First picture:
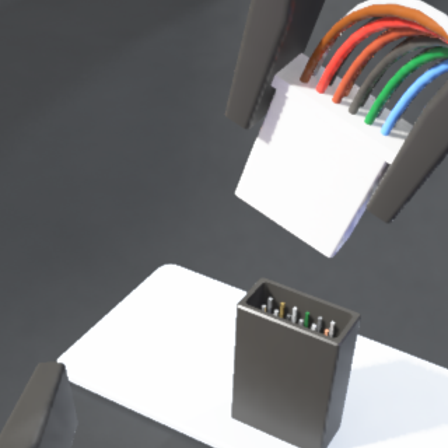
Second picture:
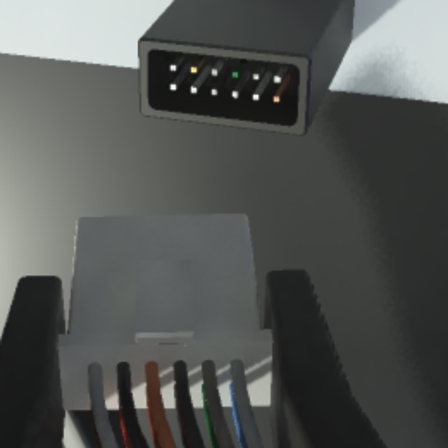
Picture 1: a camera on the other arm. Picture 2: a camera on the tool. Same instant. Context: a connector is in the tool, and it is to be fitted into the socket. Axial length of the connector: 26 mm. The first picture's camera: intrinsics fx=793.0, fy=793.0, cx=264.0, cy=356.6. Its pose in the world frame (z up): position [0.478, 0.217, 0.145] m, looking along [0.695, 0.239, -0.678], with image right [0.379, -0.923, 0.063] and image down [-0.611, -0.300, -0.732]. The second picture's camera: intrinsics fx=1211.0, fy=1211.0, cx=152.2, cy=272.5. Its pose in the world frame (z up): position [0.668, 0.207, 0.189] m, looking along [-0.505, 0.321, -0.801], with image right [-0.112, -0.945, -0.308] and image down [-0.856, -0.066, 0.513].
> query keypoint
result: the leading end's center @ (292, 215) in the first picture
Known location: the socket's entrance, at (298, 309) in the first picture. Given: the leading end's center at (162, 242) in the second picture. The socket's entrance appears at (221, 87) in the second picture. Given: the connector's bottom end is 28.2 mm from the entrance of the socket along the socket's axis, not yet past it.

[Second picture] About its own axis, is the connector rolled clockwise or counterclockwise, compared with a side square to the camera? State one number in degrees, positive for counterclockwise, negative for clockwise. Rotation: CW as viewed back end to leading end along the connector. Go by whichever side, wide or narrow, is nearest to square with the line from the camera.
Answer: 0

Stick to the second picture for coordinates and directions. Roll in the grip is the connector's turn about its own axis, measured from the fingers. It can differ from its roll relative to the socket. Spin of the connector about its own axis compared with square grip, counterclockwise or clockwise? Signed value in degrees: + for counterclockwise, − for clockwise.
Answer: 0

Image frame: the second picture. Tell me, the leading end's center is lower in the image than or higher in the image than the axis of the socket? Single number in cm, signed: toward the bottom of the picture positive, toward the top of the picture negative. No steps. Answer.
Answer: 0.89

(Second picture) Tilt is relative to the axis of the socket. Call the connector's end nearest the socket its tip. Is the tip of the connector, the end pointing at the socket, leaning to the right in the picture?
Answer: No

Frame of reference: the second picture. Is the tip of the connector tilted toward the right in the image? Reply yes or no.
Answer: no

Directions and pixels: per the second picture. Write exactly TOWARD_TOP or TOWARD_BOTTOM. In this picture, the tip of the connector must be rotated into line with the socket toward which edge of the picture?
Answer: TOWARD_BOTTOM

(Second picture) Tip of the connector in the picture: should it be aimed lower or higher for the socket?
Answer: lower

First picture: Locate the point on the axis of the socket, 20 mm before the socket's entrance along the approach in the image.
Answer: (308, 229)

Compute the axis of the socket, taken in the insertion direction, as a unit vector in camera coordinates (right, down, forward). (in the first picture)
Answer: [-0.06, 0.73, 0.68]

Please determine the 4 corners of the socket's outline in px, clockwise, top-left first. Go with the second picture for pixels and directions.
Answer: (146, 48), (300, 64), (297, 127), (147, 109)

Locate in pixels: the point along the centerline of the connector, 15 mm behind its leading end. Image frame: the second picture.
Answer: (164, 316)

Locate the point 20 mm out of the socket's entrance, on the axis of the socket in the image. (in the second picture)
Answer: (179, 149)

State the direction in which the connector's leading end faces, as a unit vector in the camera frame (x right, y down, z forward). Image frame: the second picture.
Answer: [-0.01, -0.58, 0.81]

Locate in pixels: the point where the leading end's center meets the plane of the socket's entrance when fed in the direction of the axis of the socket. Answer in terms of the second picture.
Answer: (222, 145)

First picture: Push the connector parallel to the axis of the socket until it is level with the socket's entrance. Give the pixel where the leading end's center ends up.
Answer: (280, 332)
